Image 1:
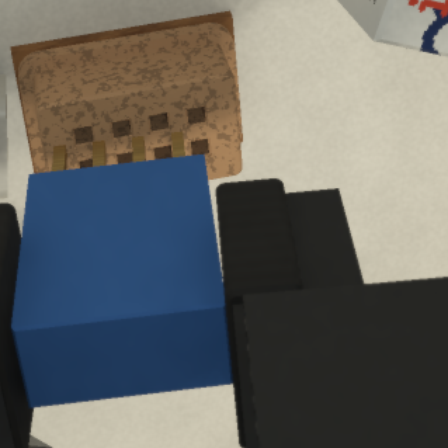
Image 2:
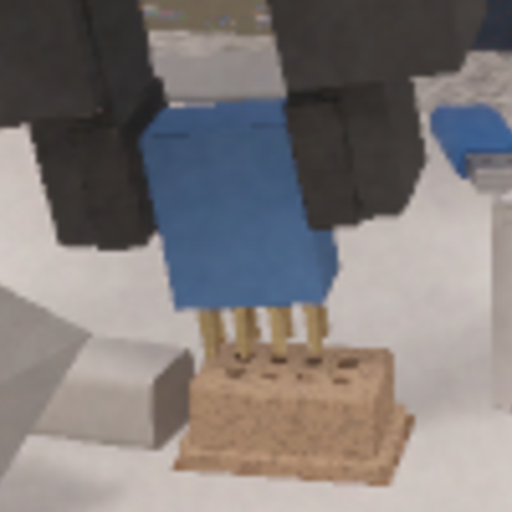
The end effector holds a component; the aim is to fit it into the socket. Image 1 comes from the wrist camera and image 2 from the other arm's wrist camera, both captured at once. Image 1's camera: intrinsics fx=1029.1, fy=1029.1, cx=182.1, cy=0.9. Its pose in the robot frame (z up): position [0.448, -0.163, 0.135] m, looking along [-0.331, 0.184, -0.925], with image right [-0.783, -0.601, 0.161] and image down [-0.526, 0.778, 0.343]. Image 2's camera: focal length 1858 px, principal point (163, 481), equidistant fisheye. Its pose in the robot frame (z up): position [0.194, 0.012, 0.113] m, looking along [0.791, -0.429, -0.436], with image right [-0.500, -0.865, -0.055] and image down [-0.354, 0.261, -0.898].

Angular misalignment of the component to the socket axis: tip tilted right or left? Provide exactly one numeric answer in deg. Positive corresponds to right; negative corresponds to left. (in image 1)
6
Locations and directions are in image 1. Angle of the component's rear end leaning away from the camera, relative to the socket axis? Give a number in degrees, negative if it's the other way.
1
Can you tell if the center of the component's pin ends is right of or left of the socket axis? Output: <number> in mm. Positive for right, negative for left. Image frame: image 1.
-3.3
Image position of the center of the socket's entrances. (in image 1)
(143, 142)
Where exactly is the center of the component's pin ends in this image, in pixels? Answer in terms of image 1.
(121, 159)
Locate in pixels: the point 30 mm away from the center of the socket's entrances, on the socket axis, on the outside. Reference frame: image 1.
(180, 290)
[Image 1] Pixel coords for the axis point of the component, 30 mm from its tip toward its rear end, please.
(124, 325)
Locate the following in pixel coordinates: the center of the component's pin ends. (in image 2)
(268, 345)
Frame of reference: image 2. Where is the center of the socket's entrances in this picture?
(291, 368)
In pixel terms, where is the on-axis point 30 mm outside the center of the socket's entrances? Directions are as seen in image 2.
(281, 168)
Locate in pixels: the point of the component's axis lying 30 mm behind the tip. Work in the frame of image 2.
(232, 146)
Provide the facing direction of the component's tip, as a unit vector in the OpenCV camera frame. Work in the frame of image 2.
[0.18, 0.86, 0.48]
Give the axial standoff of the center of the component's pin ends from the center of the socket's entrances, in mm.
3.3 mm
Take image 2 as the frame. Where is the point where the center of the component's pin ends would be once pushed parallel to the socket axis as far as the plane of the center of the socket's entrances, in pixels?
(269, 366)
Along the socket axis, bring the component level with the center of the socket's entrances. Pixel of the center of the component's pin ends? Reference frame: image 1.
(118, 146)
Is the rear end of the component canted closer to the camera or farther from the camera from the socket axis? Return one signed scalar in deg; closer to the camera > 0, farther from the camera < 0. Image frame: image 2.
0
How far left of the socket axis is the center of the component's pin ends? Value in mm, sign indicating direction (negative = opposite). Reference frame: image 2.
3.2
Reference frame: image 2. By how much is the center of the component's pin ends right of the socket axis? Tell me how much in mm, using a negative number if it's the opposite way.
-3.2
